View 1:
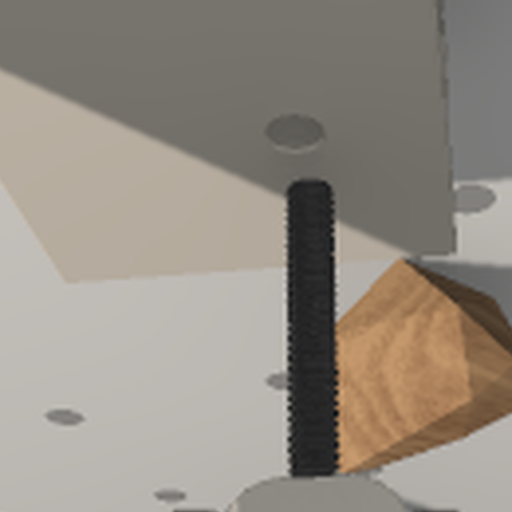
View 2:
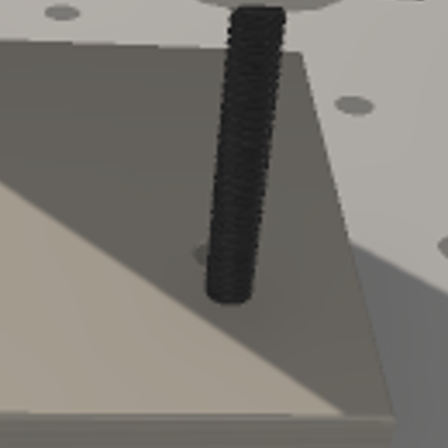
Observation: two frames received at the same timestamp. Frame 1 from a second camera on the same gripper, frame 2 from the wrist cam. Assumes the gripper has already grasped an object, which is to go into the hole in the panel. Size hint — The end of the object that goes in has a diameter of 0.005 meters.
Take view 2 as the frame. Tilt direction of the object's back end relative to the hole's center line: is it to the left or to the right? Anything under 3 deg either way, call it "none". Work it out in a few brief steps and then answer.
Leading end at (228, 291)
30 mm back along its center line: (257, 15)
If it were straight, that would be at (253, 10)
The difference has a component of 5.1 px to the right
At about 11.86 px/mm, that's 5.1 / 11.86 = 0.4 mm
Its back end leans asin(0.4 / 30) = 1° that way, so its leading end points to the left
So: none

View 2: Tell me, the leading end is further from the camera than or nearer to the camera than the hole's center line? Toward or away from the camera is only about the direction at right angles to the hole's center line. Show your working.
View 2: leading end at (228, 291), hole at (220, 253)
View 1: leading end at (309, 190), hole at (294, 134)
Let g be the gap along the axis, d the offset away from view 2's camera, and s the offset to the right in view 2
s ≈ 1.1 mm
In view 2 it looks -3.7 mm out along the axis: 0.82 g + 0.58 d = -3.7
In view 1 it looks 5.6 mm out along the axis: 0.8 g - 0.59 d - 0.03 s = 5.6
Solving: g = 1.1 mm, d = -8.0 mm
So: Nearer

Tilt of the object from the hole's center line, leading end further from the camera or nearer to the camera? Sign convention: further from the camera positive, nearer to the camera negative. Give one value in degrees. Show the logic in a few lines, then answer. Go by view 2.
Leading end at (228, 291)
30 mm back along its center line: (257, 15)
If it were straight, that would be at (253, 10)
The difference has a component of 4.7 px nearer to the camera
At about 4.83 px/mm, that's 4.7 / 4.83 = 1.0 mm
Its back end leans asin(1.0 / 30) = 2° that way, so its leading end points further from the camera
So: 2

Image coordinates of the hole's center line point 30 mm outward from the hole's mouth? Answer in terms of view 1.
(292, 416)

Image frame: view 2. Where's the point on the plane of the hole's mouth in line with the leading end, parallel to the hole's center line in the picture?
(227, 300)

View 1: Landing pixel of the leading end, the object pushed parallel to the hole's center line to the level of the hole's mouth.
(309, 181)
